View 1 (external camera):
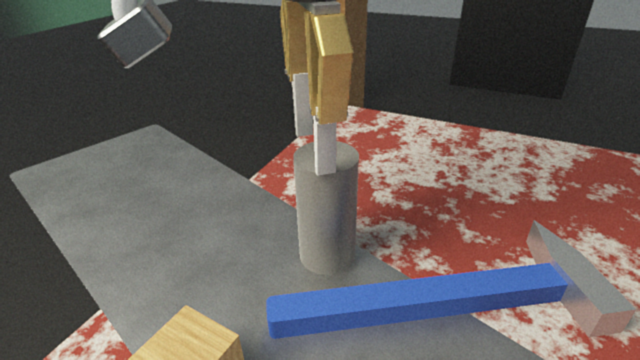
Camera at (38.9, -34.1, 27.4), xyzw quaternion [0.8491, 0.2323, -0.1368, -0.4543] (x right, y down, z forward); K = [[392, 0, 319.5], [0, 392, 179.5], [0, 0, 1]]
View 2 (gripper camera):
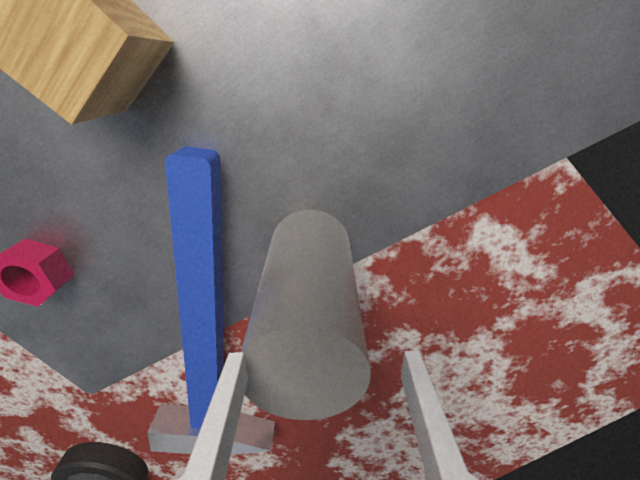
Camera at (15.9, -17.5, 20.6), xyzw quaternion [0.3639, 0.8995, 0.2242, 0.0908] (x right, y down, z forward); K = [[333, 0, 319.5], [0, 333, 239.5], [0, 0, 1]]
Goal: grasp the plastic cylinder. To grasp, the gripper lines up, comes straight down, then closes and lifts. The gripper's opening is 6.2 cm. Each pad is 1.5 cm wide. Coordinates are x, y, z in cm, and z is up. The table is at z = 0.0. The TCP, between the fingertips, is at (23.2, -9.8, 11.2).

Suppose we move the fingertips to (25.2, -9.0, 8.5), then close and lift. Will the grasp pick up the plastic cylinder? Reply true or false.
true

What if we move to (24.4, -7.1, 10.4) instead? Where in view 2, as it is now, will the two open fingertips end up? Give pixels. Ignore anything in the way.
(277, 393) and (413, 391)

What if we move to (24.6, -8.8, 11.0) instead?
(242, 388) and (387, 387)
